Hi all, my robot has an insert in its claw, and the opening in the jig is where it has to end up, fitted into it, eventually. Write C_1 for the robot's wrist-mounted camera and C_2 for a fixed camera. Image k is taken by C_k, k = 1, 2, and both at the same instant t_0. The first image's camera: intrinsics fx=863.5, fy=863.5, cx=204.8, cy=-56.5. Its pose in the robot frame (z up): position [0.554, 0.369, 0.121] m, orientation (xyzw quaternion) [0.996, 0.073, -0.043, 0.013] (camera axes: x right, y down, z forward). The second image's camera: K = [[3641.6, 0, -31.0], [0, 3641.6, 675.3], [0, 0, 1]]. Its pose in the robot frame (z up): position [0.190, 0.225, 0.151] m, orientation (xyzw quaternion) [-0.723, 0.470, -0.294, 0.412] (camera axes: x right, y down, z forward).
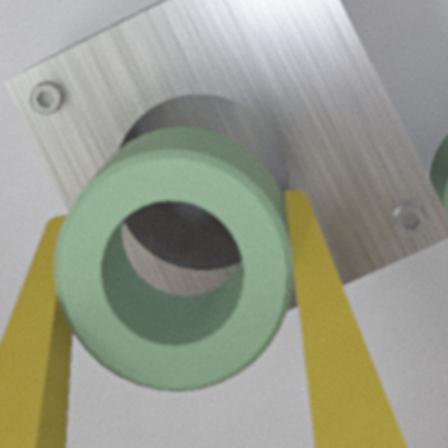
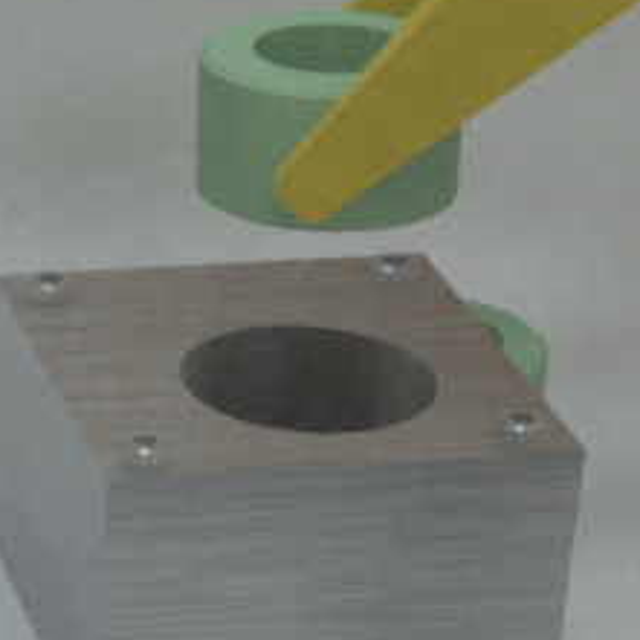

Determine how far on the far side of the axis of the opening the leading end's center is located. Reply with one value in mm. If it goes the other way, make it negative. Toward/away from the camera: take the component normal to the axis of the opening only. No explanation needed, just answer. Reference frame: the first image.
0.0
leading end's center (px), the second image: (325, 185)
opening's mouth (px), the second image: (308, 378)
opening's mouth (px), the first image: (200, 182)
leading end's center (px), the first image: (184, 232)
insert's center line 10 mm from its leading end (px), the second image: (329, 97)
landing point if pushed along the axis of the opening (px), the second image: (308, 378)
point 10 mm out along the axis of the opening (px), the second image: (315, 295)
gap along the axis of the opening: 22.8 mm
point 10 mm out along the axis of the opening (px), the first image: (194, 202)

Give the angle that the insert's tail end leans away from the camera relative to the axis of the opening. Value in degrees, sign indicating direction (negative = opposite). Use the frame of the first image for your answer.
-3
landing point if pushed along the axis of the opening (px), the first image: (200, 182)
